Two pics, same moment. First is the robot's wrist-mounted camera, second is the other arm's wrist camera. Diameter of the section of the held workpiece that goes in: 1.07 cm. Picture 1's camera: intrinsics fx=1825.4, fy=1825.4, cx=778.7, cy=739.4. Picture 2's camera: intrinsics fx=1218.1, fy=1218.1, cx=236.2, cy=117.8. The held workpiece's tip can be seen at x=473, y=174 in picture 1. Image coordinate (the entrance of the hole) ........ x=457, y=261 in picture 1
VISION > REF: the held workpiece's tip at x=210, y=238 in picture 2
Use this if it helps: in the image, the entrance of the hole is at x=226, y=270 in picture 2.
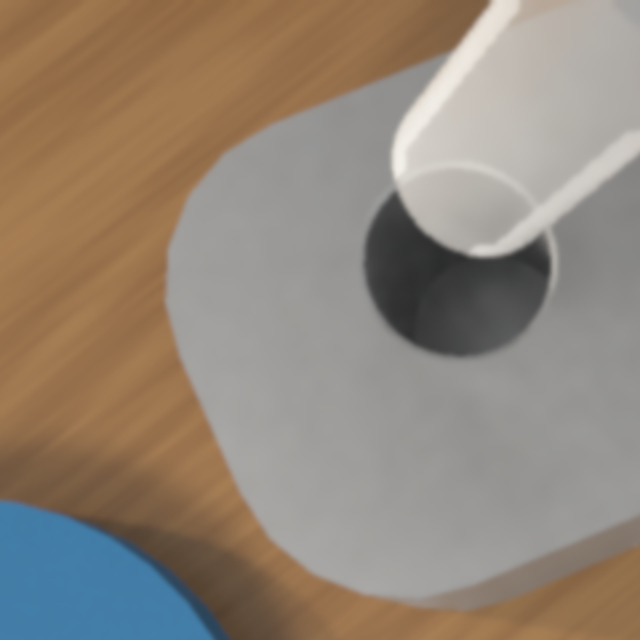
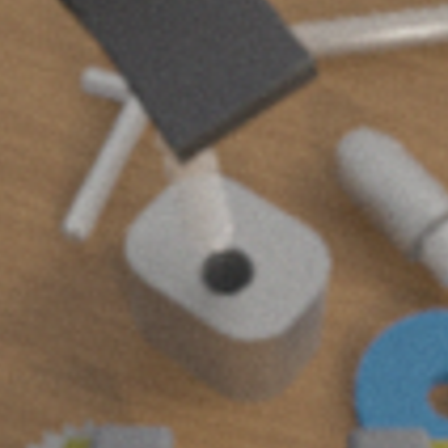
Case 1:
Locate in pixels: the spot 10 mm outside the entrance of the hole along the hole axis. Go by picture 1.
x=440, y=227
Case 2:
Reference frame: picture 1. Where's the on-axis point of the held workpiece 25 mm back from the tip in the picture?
x=600, y=43
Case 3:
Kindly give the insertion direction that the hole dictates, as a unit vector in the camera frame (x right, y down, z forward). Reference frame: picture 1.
[-0.07, -0.04, 1.00]
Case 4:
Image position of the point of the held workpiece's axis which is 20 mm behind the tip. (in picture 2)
x=191, y=167
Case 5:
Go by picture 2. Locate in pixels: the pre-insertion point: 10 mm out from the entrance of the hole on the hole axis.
x=226, y=246
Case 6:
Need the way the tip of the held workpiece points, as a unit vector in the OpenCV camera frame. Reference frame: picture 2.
[0.19, 0.82, 0.54]
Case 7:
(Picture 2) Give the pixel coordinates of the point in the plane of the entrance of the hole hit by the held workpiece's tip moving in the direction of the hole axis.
x=211, y=267
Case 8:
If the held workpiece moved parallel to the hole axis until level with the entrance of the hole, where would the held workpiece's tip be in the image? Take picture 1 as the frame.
x=490, y=221
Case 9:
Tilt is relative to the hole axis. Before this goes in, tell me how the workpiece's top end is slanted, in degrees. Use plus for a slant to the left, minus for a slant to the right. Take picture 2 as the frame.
+10°
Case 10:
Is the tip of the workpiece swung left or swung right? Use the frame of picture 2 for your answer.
It's swung right.
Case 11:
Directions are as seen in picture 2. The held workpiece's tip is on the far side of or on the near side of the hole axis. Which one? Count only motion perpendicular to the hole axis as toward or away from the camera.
far side
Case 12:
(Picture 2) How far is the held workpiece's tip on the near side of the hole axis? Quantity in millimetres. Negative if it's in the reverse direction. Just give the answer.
-0.8
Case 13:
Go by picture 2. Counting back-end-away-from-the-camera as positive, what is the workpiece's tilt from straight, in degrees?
18 degrees
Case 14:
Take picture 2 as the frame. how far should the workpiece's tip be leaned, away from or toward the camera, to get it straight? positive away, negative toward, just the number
+18°
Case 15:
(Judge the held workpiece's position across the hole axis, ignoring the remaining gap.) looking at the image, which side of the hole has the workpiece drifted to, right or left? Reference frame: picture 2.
left
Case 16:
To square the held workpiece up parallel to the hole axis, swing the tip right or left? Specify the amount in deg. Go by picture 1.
right, 20 degrees
